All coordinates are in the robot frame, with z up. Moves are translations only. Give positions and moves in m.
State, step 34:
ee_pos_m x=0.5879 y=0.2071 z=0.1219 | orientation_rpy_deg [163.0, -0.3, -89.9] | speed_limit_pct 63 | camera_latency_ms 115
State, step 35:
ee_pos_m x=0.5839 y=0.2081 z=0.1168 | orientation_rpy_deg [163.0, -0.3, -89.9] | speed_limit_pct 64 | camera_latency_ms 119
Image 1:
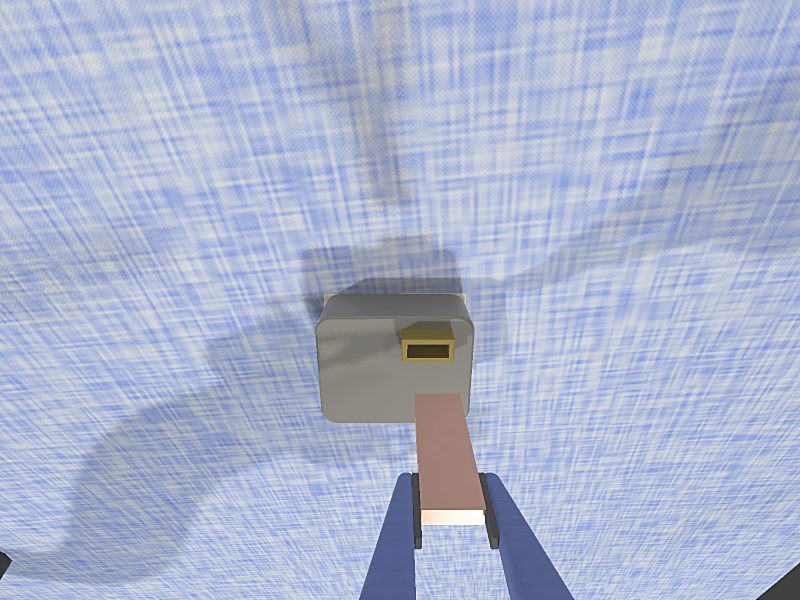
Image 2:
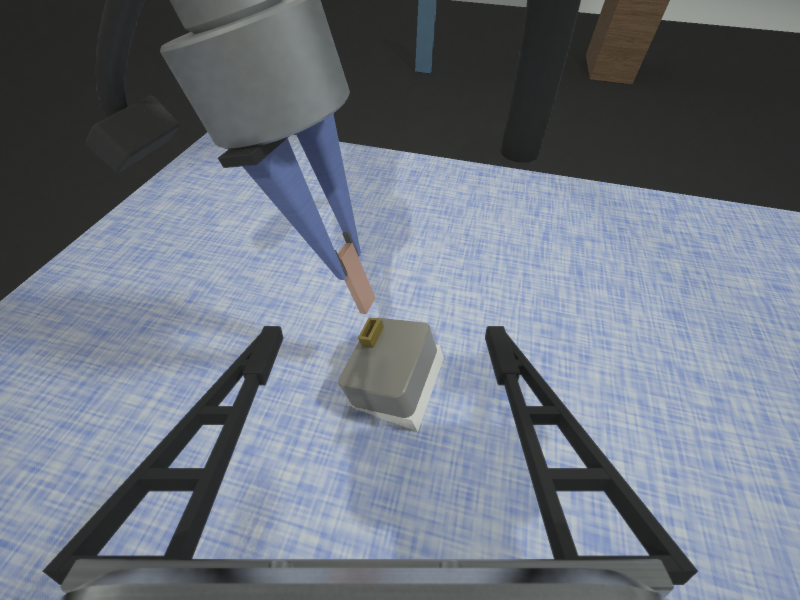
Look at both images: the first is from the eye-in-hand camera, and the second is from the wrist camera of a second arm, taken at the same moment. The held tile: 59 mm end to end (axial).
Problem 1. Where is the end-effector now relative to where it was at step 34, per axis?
x=-0.0040 y=0.0010 z=-0.0051

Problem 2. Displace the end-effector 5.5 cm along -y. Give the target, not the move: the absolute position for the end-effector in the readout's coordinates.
x=0.5839 y=0.1531 z=0.1168
